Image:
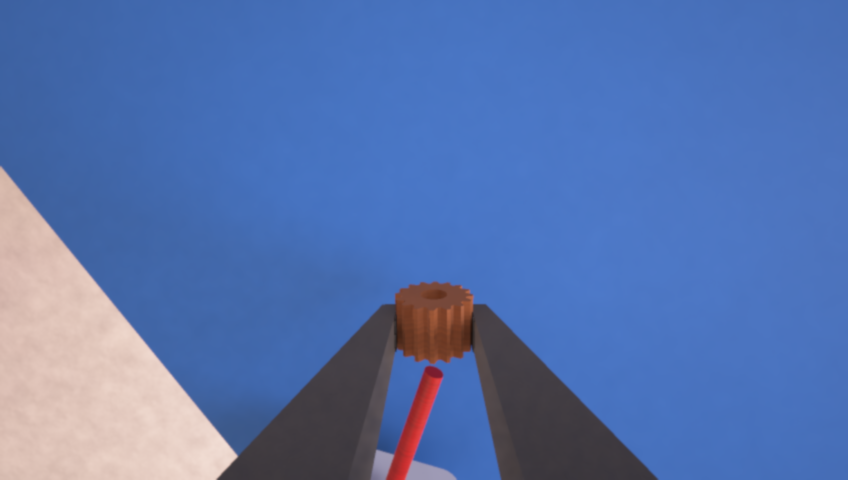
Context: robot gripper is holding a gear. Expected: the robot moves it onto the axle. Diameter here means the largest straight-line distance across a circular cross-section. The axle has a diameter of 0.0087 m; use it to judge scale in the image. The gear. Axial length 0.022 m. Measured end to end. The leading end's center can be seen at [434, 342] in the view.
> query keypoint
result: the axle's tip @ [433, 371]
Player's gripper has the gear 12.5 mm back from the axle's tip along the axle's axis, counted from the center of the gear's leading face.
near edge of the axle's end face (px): [432, 377]
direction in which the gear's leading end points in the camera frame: [0.01, 0.98, 0.21]
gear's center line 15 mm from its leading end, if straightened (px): [445, 311]
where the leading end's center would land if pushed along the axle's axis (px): [425, 367]

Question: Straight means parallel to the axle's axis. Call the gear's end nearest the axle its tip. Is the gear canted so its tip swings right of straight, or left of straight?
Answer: Right

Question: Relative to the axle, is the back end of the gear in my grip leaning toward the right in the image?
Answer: No

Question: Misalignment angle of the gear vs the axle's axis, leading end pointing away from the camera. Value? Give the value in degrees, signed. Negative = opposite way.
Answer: 5

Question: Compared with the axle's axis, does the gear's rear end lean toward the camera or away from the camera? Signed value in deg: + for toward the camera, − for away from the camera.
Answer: 5
